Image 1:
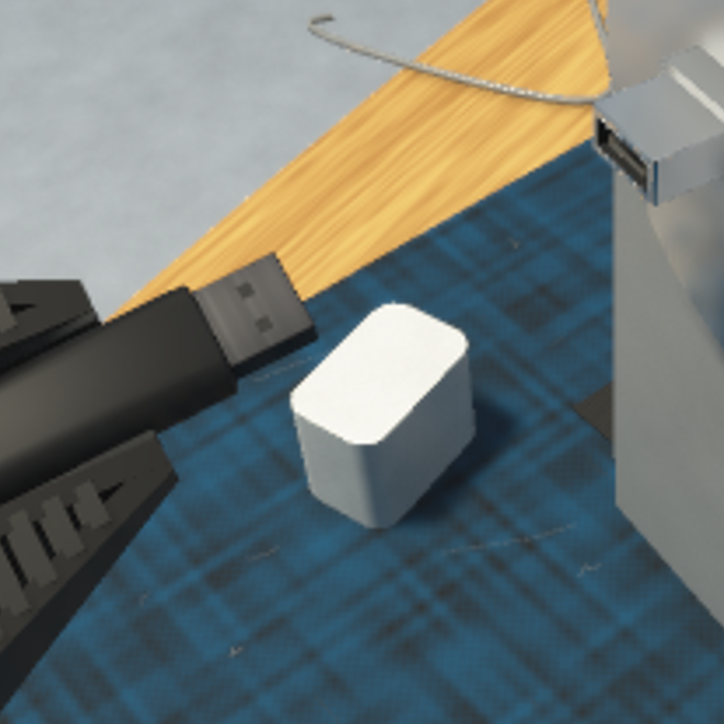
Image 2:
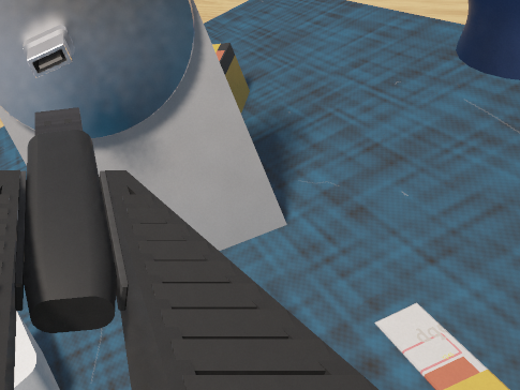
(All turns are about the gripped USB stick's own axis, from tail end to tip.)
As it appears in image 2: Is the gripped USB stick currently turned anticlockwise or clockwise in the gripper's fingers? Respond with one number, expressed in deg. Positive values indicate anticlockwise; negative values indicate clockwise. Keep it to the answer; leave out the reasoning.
7.7

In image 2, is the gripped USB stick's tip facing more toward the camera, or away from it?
Away
